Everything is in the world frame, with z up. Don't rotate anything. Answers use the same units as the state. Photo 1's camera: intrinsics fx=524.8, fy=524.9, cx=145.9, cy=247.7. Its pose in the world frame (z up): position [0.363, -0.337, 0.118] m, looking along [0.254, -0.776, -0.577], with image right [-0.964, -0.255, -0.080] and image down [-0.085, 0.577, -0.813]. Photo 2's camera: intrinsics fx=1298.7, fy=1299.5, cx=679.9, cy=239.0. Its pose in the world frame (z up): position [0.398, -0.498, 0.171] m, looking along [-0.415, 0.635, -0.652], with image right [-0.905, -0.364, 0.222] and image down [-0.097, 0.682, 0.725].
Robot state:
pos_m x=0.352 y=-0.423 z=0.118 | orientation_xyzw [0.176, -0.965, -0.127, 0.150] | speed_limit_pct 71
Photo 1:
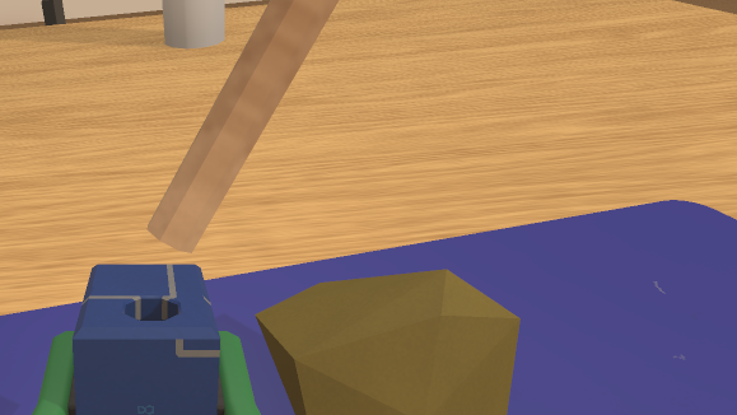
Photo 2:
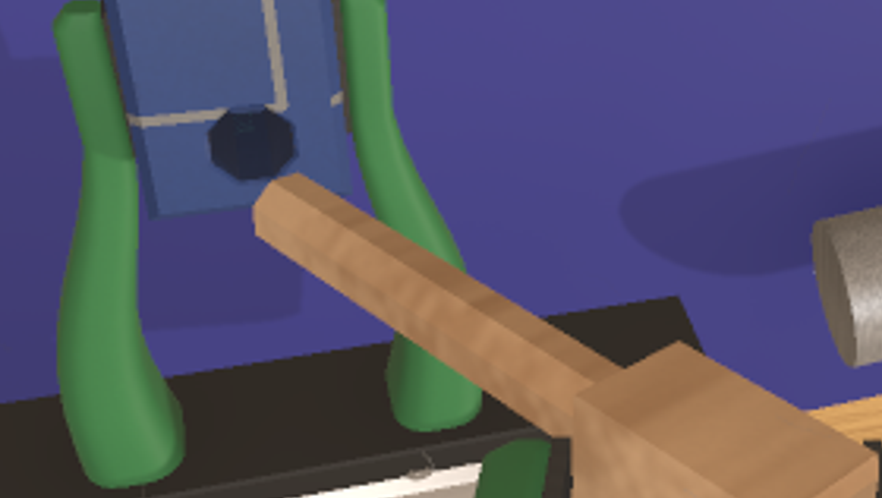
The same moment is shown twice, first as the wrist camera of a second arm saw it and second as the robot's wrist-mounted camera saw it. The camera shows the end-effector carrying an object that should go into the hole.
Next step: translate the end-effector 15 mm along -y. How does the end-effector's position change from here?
x=0.000 y=-0.015 z=0.000
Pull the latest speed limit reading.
71%
